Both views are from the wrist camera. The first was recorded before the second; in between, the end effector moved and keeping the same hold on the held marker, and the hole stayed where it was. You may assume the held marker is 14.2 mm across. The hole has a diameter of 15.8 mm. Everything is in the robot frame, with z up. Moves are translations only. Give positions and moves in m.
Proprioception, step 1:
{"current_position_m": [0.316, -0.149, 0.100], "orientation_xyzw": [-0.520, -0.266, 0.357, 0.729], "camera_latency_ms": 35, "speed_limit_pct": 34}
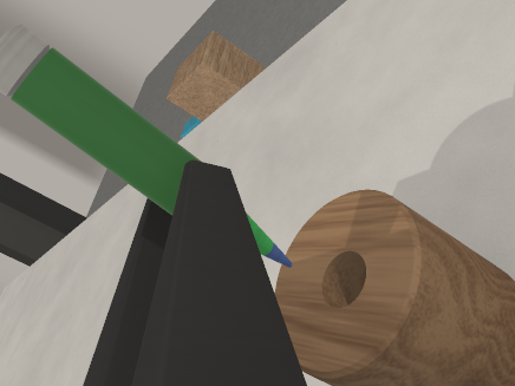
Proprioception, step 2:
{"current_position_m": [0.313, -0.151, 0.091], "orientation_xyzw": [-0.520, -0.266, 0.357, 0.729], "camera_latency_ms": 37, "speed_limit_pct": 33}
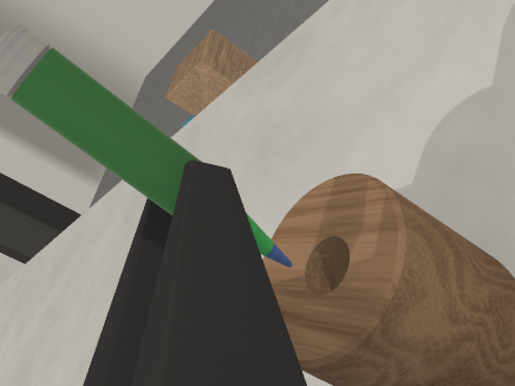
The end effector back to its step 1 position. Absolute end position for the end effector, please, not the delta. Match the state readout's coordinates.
[0.316, -0.149, 0.100]
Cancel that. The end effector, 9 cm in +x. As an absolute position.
[0.403, -0.151, 0.091]
